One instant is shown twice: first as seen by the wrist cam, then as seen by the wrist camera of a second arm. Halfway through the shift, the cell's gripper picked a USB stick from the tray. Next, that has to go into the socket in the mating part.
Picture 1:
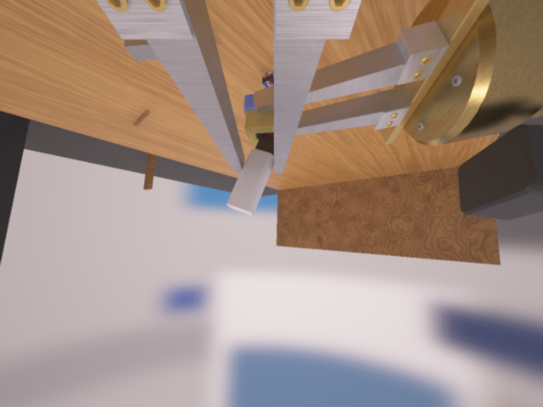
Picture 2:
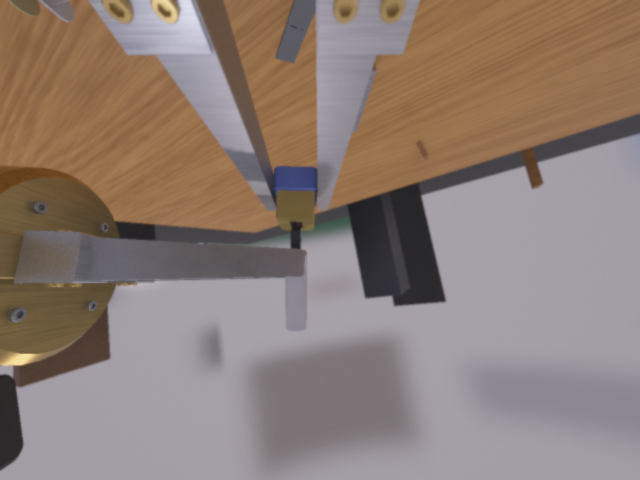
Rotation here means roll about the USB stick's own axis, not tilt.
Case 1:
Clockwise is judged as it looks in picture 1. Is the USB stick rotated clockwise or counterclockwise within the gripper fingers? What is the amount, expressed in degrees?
Counterclockwise, 7°
